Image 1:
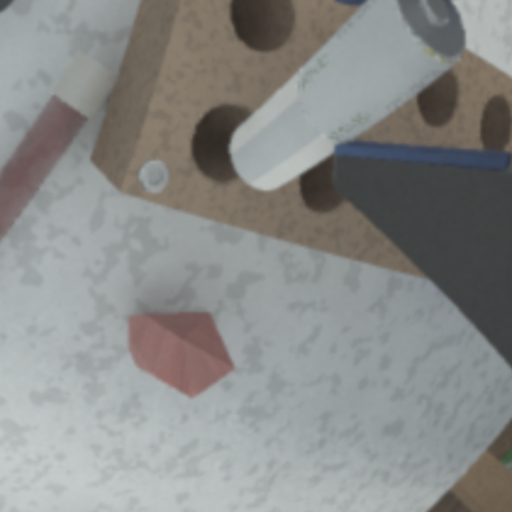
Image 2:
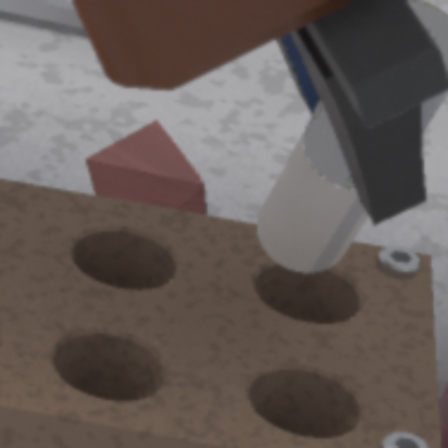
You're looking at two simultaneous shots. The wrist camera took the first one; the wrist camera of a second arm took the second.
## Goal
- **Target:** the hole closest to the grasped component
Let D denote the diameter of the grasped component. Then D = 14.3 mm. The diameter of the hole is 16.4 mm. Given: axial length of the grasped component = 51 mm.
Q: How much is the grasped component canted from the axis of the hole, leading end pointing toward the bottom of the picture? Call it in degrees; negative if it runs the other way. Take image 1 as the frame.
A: 28
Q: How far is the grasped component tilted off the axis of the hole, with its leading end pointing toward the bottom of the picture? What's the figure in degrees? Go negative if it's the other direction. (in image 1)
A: 28
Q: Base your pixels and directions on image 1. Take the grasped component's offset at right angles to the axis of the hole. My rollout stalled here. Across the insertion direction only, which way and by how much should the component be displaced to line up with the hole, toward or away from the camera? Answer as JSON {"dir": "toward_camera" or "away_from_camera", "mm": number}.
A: {"dir": "toward_camera", "mm": 3.4}
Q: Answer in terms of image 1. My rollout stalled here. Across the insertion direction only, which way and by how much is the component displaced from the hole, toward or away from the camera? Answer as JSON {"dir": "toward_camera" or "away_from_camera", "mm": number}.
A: {"dir": "away_from_camera", "mm": 3.4}
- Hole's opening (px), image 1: (227, 143)
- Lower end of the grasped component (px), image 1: (261, 155)
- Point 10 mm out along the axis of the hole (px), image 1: (247, 149)
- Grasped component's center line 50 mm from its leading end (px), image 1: (431, 10)
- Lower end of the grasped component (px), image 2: (302, 231)
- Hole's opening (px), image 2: (308, 290)
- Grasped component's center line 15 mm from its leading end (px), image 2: (332, 181)
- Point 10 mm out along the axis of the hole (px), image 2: (325, 235)
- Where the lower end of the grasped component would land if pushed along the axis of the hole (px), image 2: (286, 285)
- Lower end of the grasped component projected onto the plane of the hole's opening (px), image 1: (241, 148)
